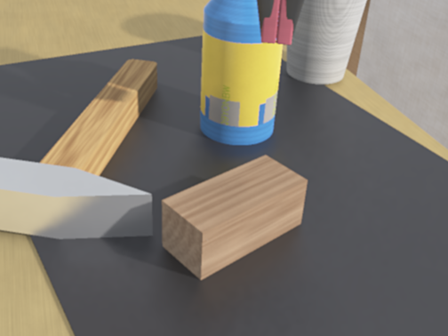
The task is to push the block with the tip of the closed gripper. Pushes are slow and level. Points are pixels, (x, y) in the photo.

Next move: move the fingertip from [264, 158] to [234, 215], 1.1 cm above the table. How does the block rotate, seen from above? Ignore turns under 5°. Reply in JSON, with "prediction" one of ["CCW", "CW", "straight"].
{"prediction": "CW"}
